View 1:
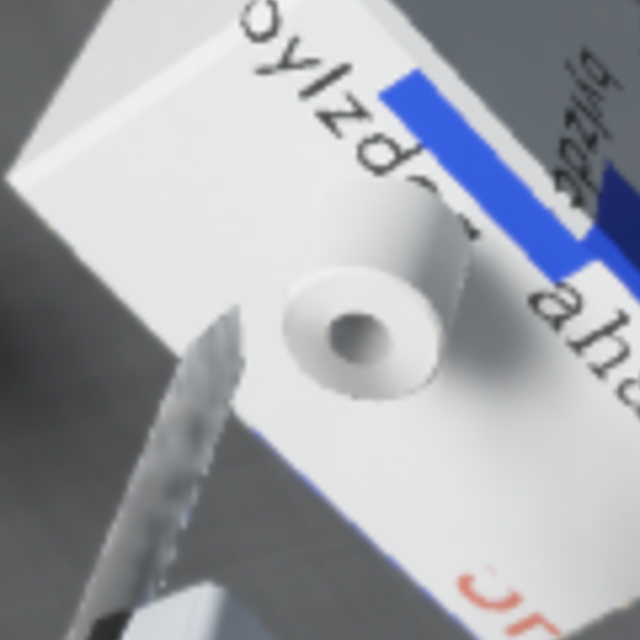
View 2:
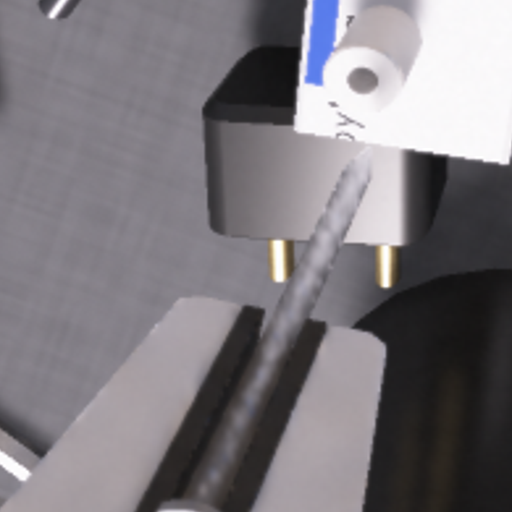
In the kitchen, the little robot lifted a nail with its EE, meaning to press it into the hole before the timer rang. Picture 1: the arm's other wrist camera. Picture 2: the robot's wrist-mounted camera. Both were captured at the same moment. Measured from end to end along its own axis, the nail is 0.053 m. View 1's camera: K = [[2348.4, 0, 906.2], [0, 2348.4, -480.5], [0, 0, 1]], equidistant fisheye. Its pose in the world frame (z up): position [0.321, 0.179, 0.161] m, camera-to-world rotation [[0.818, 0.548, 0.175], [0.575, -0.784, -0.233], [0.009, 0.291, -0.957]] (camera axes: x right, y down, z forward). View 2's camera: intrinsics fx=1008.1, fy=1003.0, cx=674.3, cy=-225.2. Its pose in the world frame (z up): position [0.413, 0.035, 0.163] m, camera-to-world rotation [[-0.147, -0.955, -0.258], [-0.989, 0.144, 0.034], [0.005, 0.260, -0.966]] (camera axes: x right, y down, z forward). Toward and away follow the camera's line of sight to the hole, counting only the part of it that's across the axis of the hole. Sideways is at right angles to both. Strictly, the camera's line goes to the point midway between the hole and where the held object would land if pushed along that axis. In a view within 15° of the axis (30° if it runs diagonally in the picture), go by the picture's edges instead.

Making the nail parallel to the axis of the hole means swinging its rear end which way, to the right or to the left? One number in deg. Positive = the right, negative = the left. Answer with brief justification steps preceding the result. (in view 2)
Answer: Tip at [369, 147]
30 mm back along its center line: [287, 324]
If it were straight, that would be at [287, 324]
The difference has a component of 0.0 px to the right
At about 9.67 px/mm, that's 0.0 / 9.67 = 0.0 mm
Its rear end leans asin(0.0 / 30) = 0° that way
Answer: 0
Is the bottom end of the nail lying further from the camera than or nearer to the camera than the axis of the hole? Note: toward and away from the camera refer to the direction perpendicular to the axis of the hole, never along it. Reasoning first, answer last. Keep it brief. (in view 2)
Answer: View 2: tip at [369, 147], hole at [362, 80]
View 1: tip at [235, 307], hole at [360, 338]
Let g be the gap along the axis, d the offset away from view 2's camera, and s the offset to the right in view 2
s ≈ 4.8 mm
In view 2 it looks 7.1 mm out along the axis: 0.58 g + 0.81 d - 0.02 s = 7.1
In view 1 it looks 0.7 mm out along the axis: 0.63 g - 0.6 d + 0.49 s = 0.7
Solving: g = 3.5 mm, d = 6.4 mm
Answer: Further
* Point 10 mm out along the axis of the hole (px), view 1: [328, 437]
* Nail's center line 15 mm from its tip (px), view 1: [175, 460]
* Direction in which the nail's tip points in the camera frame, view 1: [-0.01, -0.29, 0.96]
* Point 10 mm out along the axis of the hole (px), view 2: [338, 125]
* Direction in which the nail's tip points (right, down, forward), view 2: [0.00, -0.26, 0.97]
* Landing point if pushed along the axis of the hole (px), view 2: [377, 132]
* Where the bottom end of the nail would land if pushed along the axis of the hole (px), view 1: [248, 276]
